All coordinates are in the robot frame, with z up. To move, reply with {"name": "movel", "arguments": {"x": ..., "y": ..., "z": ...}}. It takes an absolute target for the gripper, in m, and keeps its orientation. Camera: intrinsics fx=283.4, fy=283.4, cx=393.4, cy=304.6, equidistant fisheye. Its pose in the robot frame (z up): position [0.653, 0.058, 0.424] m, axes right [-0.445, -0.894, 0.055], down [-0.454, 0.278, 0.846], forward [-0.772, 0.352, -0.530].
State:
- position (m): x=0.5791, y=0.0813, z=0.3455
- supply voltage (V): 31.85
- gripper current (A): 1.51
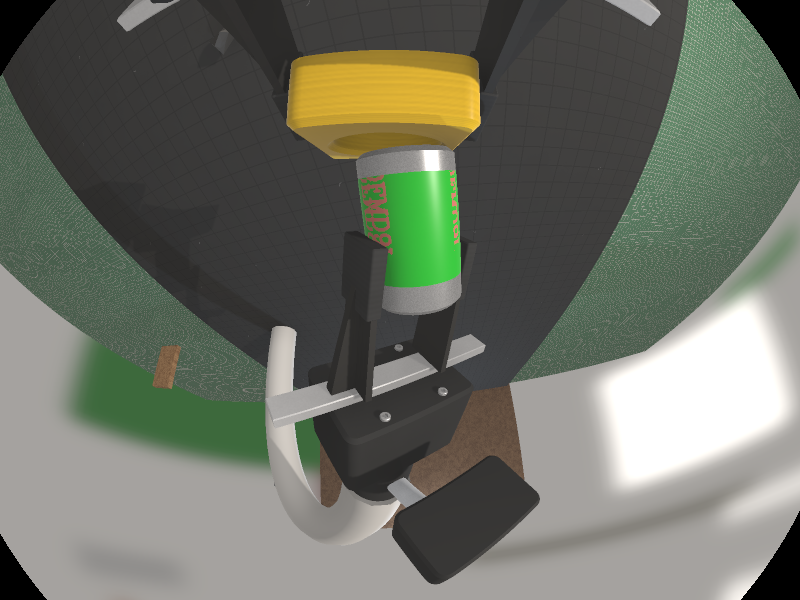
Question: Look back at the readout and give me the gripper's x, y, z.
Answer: x=0.5791, y=0.0813, z=0.3455
